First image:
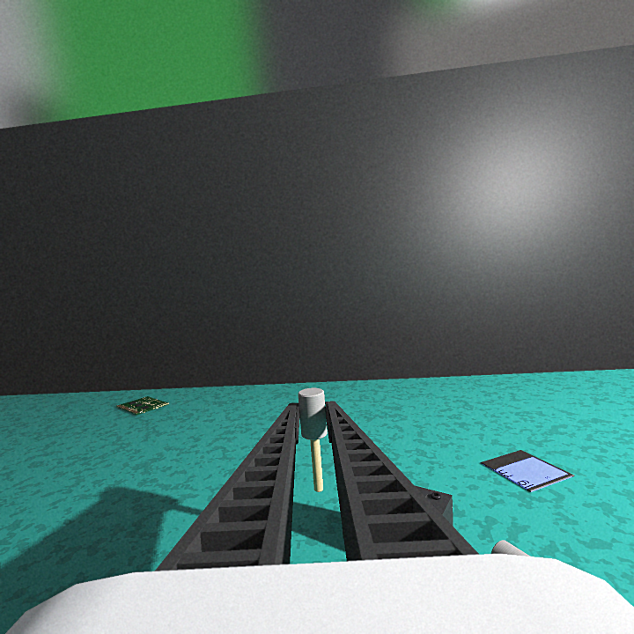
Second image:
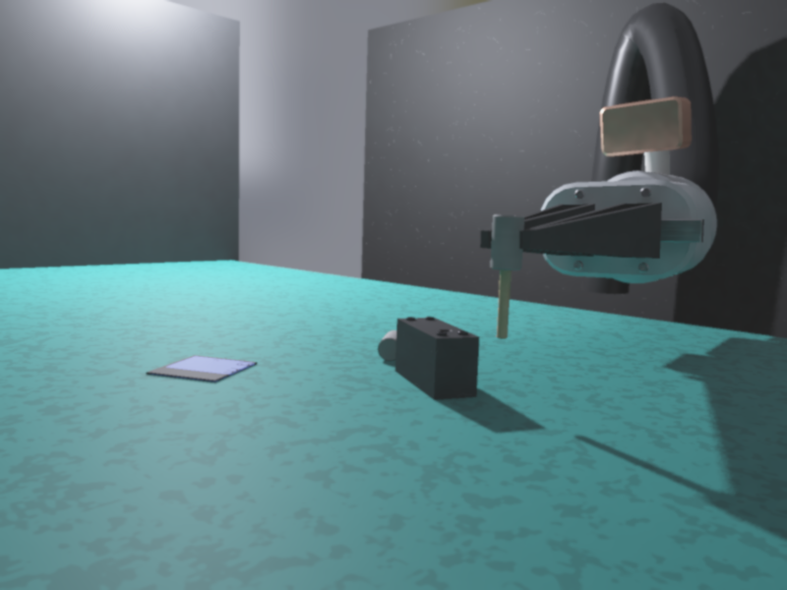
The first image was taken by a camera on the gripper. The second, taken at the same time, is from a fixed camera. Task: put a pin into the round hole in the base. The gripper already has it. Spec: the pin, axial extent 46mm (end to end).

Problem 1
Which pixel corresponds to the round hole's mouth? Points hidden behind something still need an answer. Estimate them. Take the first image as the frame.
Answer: (376, 489)

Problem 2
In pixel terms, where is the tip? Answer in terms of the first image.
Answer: (318, 489)

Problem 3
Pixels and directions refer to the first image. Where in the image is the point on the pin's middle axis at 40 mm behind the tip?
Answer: (312, 405)

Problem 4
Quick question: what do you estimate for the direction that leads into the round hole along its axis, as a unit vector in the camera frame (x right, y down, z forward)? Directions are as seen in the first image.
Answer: [0.08, 0.99, 0.12]

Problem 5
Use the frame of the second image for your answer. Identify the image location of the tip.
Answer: (501, 338)

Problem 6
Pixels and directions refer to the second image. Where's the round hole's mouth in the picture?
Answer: (445, 330)

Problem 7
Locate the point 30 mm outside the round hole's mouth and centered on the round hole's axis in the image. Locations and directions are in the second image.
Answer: (449, 256)

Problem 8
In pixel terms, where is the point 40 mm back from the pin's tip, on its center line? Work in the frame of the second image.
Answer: (507, 232)

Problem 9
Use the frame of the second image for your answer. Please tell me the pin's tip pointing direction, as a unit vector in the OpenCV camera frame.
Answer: [-0.03, 0.99, 0.13]

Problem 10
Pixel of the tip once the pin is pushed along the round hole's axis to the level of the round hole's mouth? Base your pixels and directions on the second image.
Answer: (501, 340)

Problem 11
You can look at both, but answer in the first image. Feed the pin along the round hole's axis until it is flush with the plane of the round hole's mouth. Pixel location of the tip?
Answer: (318, 491)

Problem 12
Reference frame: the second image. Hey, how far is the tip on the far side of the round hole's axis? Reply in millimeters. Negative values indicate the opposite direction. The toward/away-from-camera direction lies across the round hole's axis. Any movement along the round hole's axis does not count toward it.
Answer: -14.2

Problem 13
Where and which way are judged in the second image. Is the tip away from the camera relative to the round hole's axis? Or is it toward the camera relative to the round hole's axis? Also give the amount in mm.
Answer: Toward, 14.2 mm

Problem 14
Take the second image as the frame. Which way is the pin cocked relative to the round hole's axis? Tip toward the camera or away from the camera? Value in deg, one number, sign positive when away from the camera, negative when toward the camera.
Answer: 0.0
